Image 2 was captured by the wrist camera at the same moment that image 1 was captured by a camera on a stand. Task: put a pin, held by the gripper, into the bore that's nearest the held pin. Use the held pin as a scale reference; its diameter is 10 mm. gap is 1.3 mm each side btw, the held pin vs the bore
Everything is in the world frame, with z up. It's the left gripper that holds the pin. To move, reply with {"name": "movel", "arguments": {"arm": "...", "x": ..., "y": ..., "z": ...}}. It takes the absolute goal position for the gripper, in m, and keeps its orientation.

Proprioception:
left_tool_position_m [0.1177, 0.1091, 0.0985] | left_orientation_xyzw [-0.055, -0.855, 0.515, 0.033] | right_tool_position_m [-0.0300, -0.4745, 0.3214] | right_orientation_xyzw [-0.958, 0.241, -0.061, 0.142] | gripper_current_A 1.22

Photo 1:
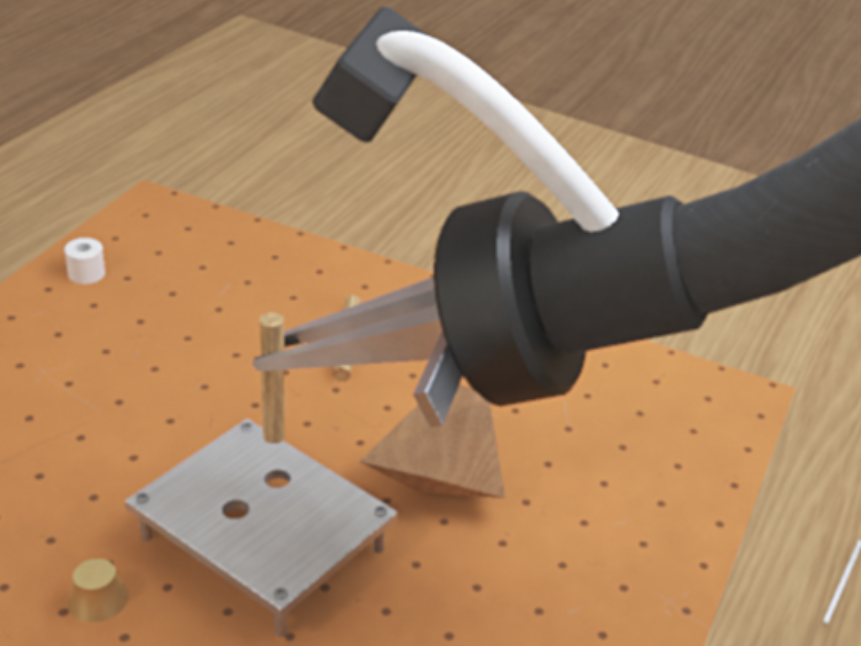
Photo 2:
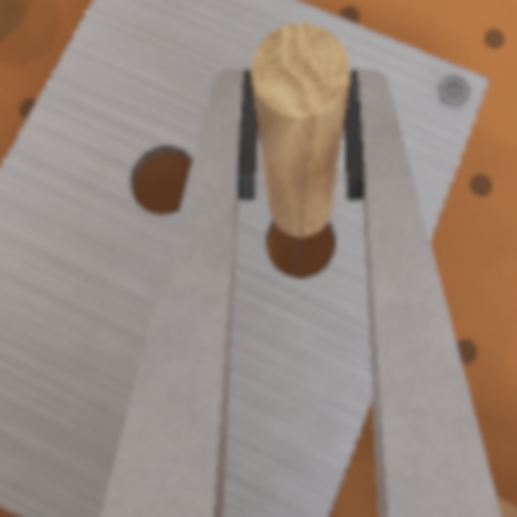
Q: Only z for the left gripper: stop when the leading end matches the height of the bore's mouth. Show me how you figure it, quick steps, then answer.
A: Now at [0.1177, 0.1091, 0.0985]
Move by [0.0000, 0.0000, -0.0264]
x: 0.1177 + 0.0000 = 0.1177
y: 0.1091 + 0.0000 = 0.1091
z: 0.0985 - 0.0264 = 0.0721
Final answer: {"name": "movel", "arguments": {"arm": "left", "x": 0.1177, "y": 0.1091, "z": 0.0721}}

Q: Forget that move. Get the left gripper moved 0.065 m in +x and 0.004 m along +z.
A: {"name": "movel", "arguments": {"arm": "left", "x": 0.1827, "y": 0.1091, "z": 0.1025}}
